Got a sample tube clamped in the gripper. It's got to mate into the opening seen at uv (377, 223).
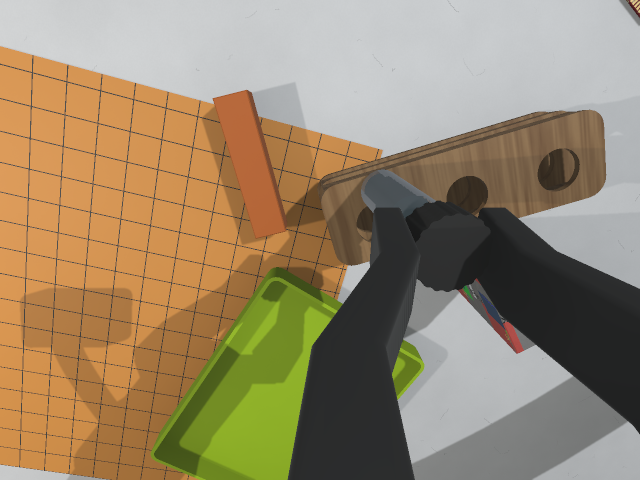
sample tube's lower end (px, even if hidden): [380, 189]
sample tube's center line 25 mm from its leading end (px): [394, 202]
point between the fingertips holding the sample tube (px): [435, 237]
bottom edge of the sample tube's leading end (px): [379, 207]
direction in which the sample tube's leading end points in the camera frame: [-0.11, -0.36, 0.93]
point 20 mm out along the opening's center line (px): [385, 234]
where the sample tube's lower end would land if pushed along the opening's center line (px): [380, 189]
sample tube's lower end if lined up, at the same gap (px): [378, 224]
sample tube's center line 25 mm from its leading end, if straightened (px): [391, 199]
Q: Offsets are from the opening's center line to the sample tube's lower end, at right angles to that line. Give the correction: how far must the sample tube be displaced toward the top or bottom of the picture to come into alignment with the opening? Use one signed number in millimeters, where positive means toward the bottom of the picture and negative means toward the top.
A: +19.0 mm
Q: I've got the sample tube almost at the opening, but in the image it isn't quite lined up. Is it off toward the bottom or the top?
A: top
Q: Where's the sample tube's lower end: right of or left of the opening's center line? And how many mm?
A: right, 0.4 mm
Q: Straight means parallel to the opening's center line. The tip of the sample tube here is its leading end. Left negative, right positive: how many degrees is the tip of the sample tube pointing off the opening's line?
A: -4°
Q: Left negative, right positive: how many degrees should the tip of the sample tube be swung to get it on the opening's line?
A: 4°
